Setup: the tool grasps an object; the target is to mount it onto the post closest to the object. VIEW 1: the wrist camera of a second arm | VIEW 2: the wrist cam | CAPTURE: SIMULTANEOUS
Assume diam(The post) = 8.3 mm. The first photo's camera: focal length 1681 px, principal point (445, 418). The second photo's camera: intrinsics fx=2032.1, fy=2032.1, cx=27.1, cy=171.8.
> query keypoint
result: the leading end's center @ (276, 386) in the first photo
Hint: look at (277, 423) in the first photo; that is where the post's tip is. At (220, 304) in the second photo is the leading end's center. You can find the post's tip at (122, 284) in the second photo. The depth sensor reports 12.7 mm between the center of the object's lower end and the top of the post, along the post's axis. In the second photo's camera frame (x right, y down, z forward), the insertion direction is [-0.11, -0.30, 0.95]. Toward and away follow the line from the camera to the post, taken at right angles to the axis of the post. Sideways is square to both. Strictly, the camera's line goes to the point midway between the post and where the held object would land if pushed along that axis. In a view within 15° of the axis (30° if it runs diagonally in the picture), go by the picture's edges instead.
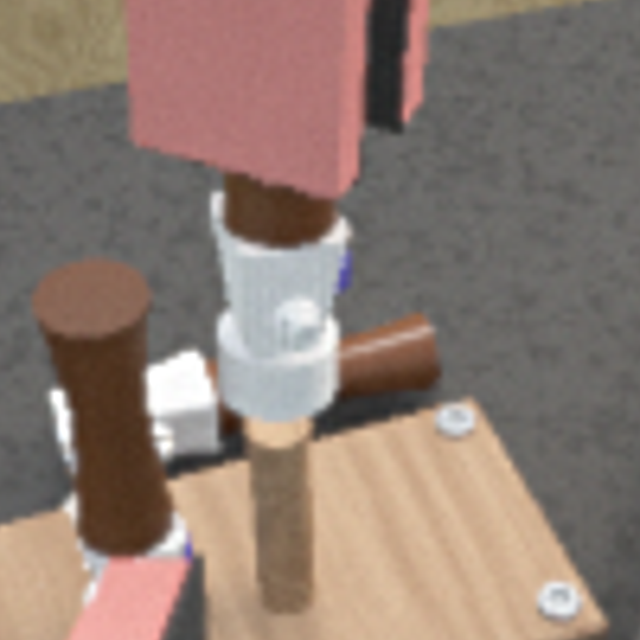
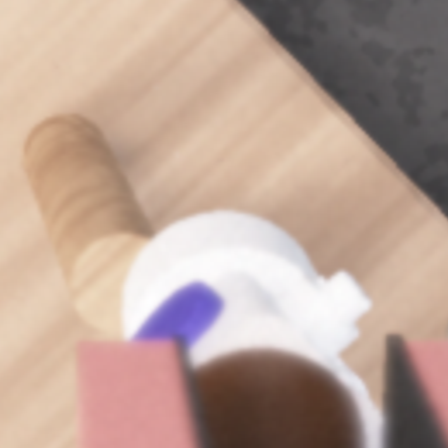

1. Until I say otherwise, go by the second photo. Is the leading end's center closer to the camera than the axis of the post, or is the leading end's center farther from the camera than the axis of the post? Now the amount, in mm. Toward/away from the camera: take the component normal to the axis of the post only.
Closer, 0.4 mm
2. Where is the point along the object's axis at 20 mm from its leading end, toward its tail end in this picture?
(249, 416)
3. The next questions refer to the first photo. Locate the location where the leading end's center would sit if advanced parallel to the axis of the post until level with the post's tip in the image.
(280, 457)
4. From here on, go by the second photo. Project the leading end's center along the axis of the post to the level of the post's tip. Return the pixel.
(188, 246)
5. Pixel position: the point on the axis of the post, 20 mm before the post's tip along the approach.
(167, 384)
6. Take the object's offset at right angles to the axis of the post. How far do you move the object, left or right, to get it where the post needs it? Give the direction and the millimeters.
6.0 mm left
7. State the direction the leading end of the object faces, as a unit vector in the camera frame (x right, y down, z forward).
[0.00, -0.29, 0.96]
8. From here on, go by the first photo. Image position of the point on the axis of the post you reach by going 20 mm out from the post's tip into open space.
(270, 309)
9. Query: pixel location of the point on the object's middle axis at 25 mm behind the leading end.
(279, 213)
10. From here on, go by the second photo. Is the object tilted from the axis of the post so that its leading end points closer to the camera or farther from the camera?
Farther
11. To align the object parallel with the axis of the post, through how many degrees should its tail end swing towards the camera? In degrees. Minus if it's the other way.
-3
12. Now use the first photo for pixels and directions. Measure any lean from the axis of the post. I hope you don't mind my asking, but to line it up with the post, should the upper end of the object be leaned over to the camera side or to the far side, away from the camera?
Camera side
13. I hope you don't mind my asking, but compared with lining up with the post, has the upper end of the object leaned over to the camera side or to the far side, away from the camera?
Far side
